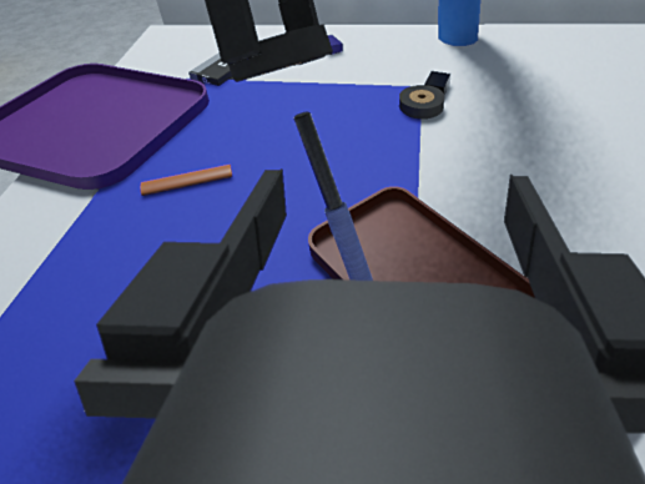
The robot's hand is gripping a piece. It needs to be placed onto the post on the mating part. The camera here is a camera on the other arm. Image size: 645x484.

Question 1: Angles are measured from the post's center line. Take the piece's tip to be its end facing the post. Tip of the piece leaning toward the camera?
Yes
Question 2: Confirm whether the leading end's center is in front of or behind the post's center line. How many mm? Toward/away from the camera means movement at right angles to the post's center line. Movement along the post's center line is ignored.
Unclear from this view: probably between 2.0 mm in front and 9.0 mm behind. I'd look again from closer, or from another side.
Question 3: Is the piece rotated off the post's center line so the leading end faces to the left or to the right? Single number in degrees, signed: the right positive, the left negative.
-1.1
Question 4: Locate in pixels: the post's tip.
(301, 114)
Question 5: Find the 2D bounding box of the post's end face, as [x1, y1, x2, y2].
[294, 111, 308, 117]
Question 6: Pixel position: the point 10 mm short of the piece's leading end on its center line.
(277, 45)
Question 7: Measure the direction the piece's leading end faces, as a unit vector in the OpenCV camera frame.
[0.28, 0.92, 0.27]
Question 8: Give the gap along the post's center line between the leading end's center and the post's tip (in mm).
22.1 mm
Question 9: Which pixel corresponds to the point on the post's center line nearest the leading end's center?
(284, 68)
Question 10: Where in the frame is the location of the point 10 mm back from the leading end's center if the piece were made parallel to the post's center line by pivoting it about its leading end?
(276, 45)
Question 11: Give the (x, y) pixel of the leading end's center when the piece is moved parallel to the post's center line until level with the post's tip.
(301, 114)
